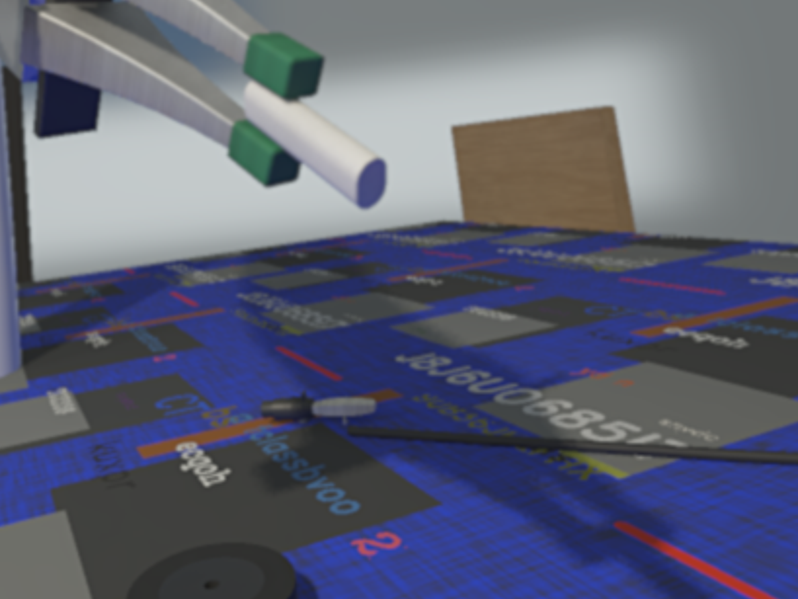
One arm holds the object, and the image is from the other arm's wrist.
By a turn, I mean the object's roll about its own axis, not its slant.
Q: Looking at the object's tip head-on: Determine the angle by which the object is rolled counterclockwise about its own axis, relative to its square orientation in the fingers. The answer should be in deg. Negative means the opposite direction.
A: 16
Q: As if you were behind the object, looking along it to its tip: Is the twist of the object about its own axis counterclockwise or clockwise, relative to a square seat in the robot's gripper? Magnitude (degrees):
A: 16 degrees clockwise
